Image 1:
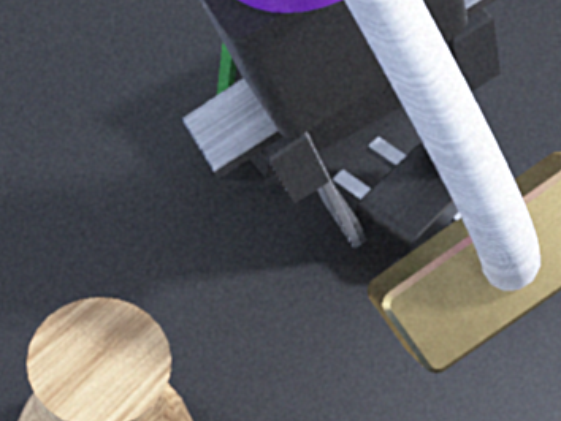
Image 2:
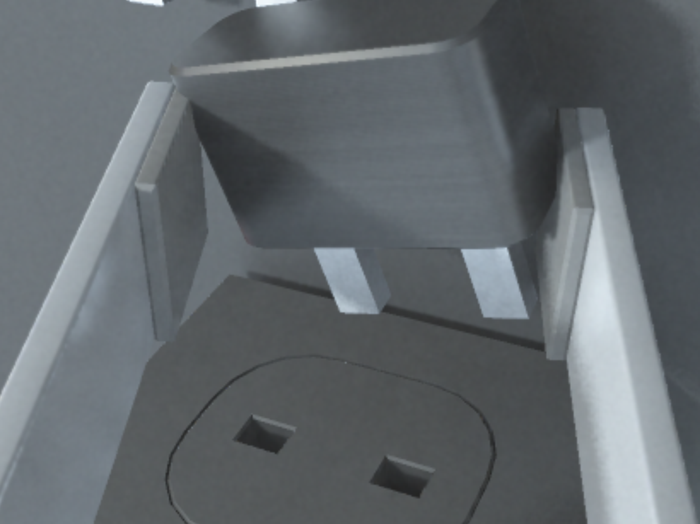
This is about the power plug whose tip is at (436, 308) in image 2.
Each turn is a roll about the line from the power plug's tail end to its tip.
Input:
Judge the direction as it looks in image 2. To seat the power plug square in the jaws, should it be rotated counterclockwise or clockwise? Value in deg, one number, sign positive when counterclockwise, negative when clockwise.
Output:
22
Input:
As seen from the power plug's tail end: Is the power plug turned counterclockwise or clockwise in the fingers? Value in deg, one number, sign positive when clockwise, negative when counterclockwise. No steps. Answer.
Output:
22
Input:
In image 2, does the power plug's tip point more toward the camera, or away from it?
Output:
Away
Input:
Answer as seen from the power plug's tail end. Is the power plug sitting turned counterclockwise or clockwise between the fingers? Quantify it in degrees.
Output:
Clockwise, 22°
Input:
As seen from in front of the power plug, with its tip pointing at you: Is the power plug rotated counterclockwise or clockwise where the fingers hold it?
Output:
Counterclockwise
